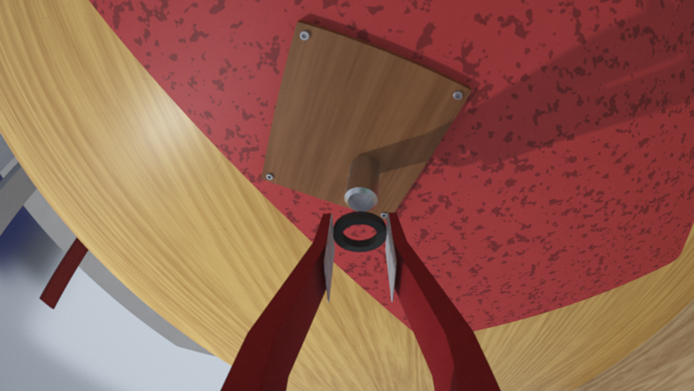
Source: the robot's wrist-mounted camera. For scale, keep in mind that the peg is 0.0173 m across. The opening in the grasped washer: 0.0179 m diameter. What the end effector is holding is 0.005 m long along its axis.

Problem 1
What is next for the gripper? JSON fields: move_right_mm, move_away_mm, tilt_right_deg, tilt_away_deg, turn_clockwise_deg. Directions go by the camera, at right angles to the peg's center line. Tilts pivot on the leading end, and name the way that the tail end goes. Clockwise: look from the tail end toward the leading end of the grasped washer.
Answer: {"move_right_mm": -1.5, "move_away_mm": -9.0, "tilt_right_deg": -6, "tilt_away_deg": 1, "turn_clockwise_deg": 0}
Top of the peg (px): [360, 202]
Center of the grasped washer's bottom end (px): [359, 229]
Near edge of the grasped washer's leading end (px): [362, 210]
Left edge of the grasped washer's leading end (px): [333, 227]
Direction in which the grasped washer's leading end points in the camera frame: [0.02, -0.68, 0.73]
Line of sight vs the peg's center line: 44.8 deg
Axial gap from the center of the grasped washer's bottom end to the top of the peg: 10.0 mm
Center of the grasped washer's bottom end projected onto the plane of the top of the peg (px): [361, 214]
